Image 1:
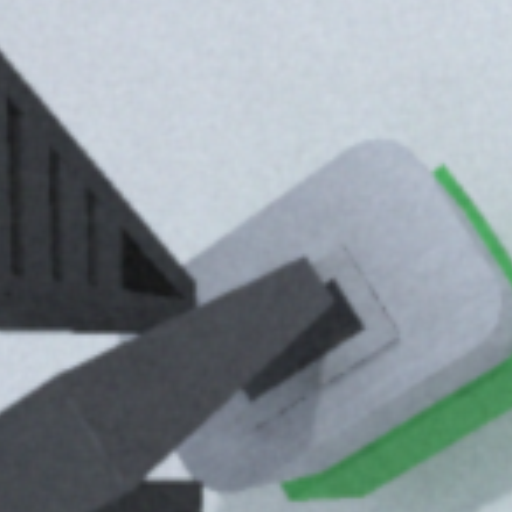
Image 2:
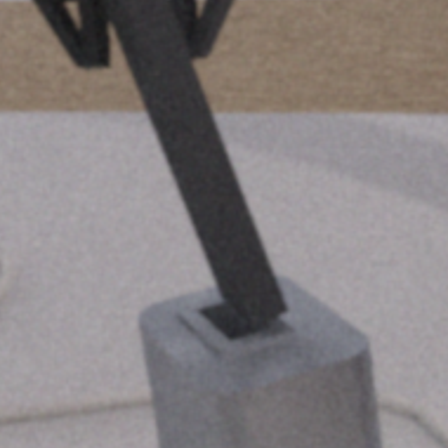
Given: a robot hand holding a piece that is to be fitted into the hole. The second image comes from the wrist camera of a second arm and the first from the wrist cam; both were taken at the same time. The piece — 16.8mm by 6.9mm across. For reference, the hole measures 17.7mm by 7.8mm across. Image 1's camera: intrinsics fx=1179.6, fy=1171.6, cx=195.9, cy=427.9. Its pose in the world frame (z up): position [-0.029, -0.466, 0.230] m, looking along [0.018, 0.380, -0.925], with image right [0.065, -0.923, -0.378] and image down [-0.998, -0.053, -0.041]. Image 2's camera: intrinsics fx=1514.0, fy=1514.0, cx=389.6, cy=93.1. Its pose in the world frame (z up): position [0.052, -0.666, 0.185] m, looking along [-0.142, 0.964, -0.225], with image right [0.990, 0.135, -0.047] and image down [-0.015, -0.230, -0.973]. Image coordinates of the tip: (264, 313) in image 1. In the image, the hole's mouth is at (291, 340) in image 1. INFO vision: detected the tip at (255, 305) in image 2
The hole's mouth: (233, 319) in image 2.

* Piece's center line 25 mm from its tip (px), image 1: (226, 339)
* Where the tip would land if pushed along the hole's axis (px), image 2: (255, 310)
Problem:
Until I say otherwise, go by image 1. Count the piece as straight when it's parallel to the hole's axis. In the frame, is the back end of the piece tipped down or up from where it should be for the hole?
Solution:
down
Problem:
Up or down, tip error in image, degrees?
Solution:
Up 9°
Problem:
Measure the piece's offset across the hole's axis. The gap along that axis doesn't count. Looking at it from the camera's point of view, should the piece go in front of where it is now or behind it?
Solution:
front
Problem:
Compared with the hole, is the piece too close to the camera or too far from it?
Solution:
Too far
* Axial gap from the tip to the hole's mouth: 1.0 mm
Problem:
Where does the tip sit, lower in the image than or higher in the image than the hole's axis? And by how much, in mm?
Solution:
2.7 mm higher
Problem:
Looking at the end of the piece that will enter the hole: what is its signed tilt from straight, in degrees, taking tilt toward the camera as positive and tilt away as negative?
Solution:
-9°
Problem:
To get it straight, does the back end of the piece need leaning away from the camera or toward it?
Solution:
Away from the camera
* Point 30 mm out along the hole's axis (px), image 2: (208, 158)
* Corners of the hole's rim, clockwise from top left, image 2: (195, 309), (235, 298), (272, 328), (230, 341)
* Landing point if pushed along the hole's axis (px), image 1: (267, 313)
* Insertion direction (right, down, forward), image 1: [0.34, -0.02, 0.94]
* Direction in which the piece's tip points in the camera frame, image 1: [0.22, -0.21, 0.95]
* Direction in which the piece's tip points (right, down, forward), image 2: [0.30, 0.89, 0.35]
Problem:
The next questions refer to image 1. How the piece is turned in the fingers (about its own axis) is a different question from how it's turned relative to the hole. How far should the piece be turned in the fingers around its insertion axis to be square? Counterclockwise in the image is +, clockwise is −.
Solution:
-30°
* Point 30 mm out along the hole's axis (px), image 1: (214, 326)
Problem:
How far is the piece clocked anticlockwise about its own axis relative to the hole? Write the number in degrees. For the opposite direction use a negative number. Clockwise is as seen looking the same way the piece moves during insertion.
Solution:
-1
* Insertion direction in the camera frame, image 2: [0.11, 0.96, 0.26]
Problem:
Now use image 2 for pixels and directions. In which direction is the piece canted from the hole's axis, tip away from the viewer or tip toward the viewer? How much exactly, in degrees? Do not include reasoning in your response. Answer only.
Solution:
4 degrees away
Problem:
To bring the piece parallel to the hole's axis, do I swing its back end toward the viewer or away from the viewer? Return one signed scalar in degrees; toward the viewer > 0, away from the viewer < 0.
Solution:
-4
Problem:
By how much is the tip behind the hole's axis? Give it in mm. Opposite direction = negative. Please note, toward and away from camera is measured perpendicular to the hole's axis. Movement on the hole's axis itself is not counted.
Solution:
2.4
